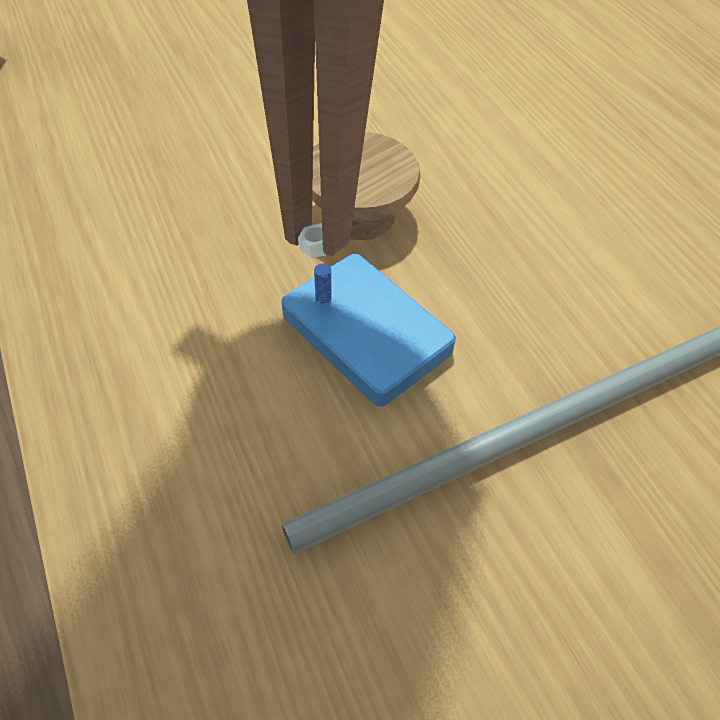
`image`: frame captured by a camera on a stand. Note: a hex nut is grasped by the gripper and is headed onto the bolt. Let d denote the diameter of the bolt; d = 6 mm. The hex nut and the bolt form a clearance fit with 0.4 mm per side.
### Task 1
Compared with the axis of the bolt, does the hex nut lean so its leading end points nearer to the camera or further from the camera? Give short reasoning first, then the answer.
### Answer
If it were straight, the hex nut would be seen about 45° from end-on
It's seen about 51° from end-on
Its upper end leans 51 - 45 = 6° further from the camera, so its leading end points nearer to the camera
So: Nearer
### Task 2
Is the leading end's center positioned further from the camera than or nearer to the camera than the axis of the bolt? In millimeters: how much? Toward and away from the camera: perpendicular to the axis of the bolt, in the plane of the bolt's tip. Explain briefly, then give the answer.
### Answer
Leading end at (317, 247), bolt at (322, 269)
Gap along the axis ≈ 17.9 mm
Pushed straight on, it lands at (319, 285)
Its miss has a component of 16.7 px nearer to the camera
Scale that way ≈ 2.21 px/mm
Offset = 16.7 / 2.21 = 7.6 mm
So: Nearer, 7.6 mm
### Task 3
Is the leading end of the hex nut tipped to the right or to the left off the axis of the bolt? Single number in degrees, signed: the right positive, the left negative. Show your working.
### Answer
Leading end at (317, 247)
10 mm back along its center line: (312, 221)
If it were straight, that would be at (317, 223)
The difference has a component of 4.2 px to the left
At about 3.33 px/mm, that's 4.2 / 3.33 = 1.3 mm
Its upper end leans asin(1.3 / 10) = 7° that way, so its leading end points to the right
So: 7
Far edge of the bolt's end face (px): (322, 262)
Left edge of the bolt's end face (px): (314, 269)
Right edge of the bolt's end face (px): (331, 268)
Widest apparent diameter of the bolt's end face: 17 px
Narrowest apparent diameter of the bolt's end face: 12 px
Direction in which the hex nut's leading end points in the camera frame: [0.11, 0.65, 0.75]
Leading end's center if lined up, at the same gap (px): (321, 230)
